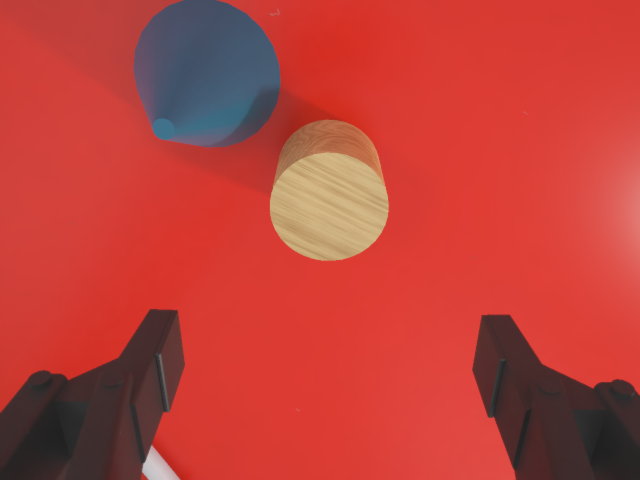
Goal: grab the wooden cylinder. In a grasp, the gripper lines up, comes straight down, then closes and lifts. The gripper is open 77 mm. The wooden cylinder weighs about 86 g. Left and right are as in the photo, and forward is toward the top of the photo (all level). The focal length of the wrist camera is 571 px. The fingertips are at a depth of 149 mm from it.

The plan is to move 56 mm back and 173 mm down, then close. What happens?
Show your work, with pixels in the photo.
Open fingertips: [260, 229] and [394, 231]
Their height above the table: 16 mm
Way in: clear.
The fingers overlap it by 38 mm from their tips.
They meet a corner or a slope.
That's too steep for friction to hold.
Answer: It slips out as the fingers close.
